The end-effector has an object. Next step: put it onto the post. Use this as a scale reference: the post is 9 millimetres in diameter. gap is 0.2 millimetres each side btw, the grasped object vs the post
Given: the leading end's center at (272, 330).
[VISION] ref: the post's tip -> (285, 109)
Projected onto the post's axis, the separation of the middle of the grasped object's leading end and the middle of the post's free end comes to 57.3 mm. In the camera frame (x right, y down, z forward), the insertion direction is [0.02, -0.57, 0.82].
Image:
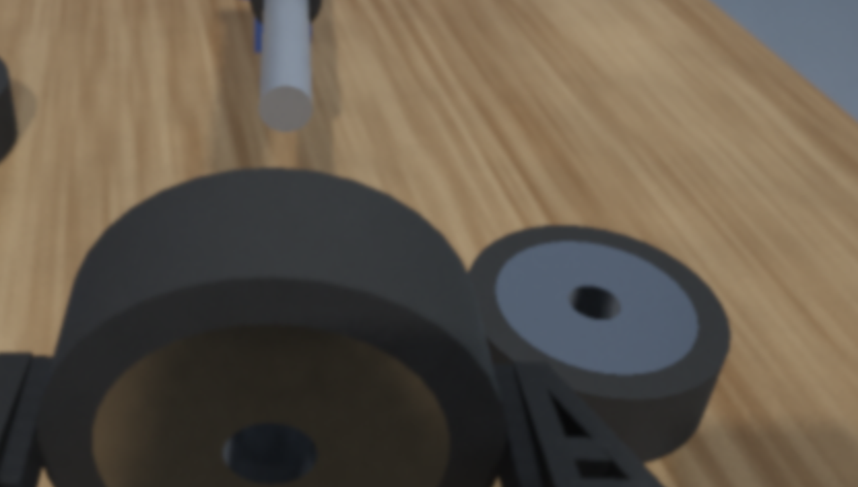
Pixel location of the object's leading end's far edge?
(272, 462)
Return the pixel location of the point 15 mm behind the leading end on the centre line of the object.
(270, 433)
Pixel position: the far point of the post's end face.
(285, 131)
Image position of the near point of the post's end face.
(286, 85)
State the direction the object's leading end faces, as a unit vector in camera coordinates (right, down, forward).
[0.02, -0.57, 0.82]
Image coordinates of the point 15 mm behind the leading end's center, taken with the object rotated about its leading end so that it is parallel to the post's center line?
(270, 433)
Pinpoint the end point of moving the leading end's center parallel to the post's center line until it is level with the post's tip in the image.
(276, 84)
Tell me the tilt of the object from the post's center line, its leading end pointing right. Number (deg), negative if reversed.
0
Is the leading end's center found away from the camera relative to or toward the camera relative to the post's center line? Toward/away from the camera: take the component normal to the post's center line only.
toward
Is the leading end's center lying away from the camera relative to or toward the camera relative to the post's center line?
toward
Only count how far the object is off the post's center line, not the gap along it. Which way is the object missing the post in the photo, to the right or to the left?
It's missing it to the left.
